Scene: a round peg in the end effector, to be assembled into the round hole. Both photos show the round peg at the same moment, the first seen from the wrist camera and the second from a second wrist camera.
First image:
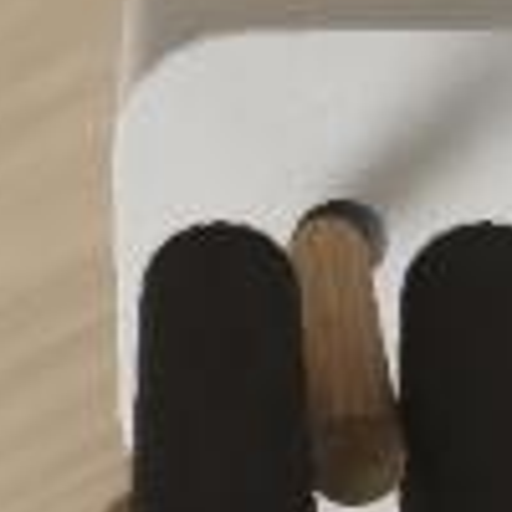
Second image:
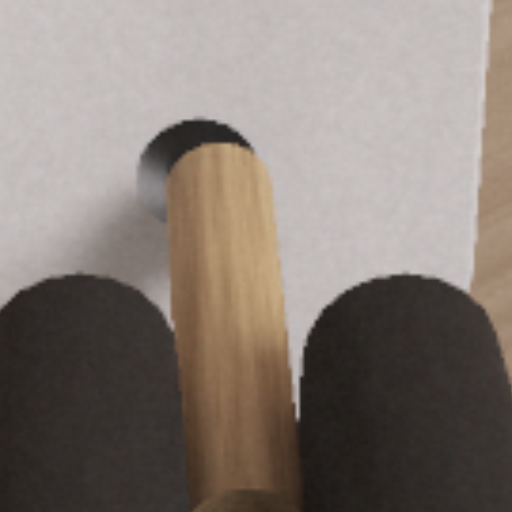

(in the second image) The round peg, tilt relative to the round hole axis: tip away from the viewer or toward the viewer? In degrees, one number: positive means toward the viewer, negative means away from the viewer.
6
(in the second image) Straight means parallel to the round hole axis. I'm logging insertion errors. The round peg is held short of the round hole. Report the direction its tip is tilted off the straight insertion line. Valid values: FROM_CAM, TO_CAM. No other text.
TO_CAM
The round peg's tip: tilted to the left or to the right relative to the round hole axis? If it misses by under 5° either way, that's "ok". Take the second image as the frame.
ok
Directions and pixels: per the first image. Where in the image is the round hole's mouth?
(339, 243)
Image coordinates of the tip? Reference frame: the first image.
(325, 256)
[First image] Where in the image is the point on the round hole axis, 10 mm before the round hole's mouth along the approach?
(345, 301)
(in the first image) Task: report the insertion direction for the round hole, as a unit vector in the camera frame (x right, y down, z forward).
[0.00, -0.50, 0.87]
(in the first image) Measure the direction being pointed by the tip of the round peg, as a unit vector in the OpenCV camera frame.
[-0.01, -0.41, 0.91]
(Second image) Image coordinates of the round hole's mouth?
(198, 175)
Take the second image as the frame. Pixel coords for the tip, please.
(218, 189)
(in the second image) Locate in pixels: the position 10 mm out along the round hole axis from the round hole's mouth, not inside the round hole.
(204, 242)
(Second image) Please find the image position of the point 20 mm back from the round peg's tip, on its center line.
(231, 362)
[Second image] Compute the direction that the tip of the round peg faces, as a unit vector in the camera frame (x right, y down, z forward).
[0.01, -0.58, 0.81]
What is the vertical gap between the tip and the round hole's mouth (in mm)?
2.2 mm
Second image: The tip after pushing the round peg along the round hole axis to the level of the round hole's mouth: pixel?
(217, 175)
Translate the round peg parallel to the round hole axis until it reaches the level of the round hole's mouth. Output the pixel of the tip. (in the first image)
(324, 244)
